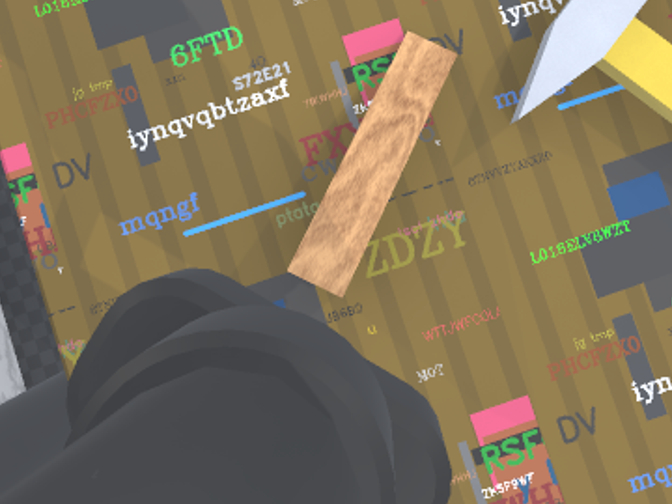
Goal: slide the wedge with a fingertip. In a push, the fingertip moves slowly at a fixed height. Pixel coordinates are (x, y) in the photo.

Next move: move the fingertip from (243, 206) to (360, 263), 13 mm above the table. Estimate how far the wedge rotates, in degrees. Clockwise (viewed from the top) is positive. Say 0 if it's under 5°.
-31
